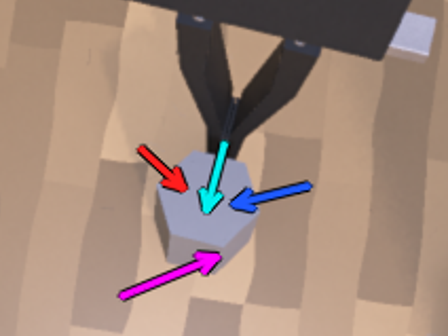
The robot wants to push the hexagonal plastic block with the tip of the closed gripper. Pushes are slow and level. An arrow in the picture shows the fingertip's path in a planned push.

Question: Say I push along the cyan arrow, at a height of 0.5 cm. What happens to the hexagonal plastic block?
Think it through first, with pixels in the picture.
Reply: The push goes from [224, 143] to [206, 209].
In the picture, it goes mostly down.
The center of mass is at [204, 214]. Projected to the push's height, it's at [202, 226].
The push's line passes through the center of mass.
Pushing down, through the center of mass, slides it with almost no turn.
Answer: It slides along with almost no turn.
